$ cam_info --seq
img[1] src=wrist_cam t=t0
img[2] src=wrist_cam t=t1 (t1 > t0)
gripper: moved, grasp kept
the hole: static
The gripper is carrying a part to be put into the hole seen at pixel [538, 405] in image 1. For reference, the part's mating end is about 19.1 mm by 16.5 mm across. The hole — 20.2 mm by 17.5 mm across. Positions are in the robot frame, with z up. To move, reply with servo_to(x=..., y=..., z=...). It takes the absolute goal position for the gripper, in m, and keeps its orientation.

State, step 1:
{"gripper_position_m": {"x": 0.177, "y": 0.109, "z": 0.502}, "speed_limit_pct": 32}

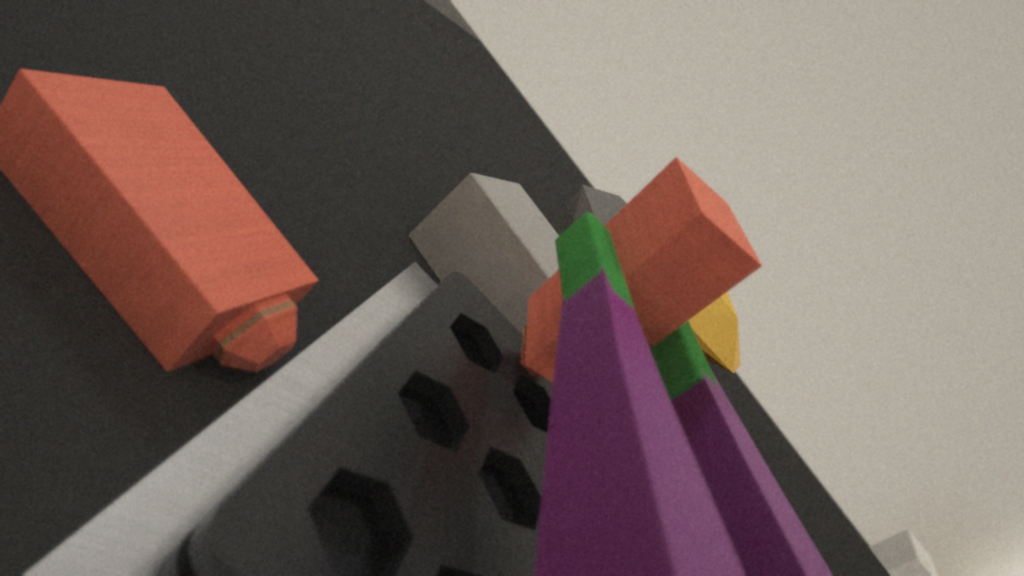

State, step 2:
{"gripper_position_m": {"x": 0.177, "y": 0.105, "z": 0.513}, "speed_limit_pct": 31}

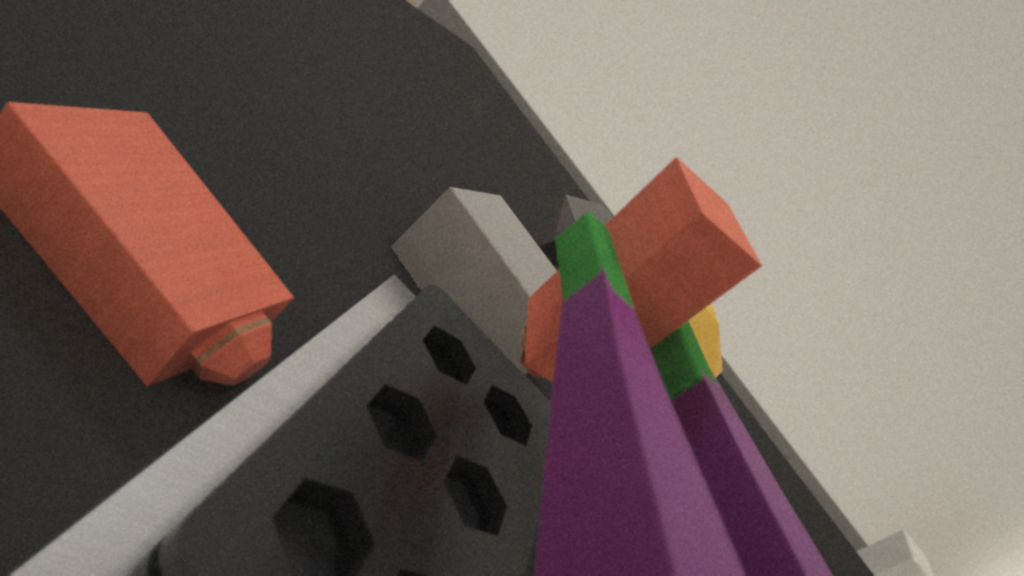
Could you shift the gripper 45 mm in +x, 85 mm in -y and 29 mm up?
servo_to(x=0.222, y=0.020, z=0.542)

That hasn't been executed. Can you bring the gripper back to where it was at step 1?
servo_to(x=0.177, y=0.109, z=0.502)
